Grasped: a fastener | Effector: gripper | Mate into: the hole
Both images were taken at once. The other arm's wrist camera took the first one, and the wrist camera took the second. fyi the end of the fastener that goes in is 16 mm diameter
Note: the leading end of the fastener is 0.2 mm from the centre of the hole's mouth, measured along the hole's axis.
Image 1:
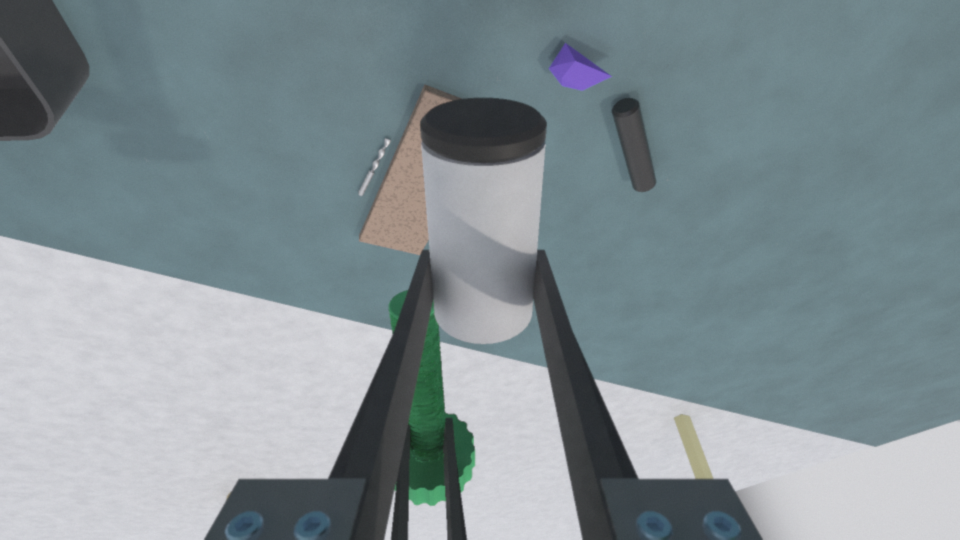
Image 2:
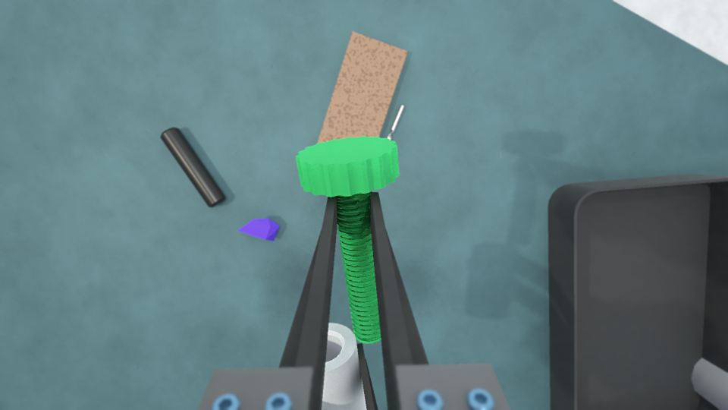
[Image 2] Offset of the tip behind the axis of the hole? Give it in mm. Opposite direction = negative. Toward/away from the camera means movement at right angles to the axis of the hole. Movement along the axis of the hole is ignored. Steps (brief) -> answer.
Image 2: tip at (370, 332), hole at (323, 345)
Image 1: tip at (412, 303), hole at (483, 309)
Let g be the gap along the axis, d the offset away from image 2's camera, and s the offset to the right in image 2
s ≈ 22.6 mm
In image 2 it looks 0.4 mm out along the axis: 0.74 g + 0.67 d - 0.06 s = 0.4
In image 1 it looks -1.8 mm out along the axis: 0.75 g - 0.66 d - 0.02 s = -1.8
Solving: g = 0.3 mm, d = 2.3 mm
=> +2.3
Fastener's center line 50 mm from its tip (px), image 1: (423, 403)
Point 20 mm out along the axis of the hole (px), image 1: (483, 353)
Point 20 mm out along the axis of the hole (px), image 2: (316, 311)
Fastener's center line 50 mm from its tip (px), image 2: (358, 239)
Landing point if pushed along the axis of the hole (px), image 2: (370, 332)
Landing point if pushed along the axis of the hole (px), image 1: (412, 302)

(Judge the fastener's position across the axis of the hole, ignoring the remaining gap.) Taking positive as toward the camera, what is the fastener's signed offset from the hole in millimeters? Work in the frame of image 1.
-5.1 mm

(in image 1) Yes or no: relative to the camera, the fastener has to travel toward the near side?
Yes
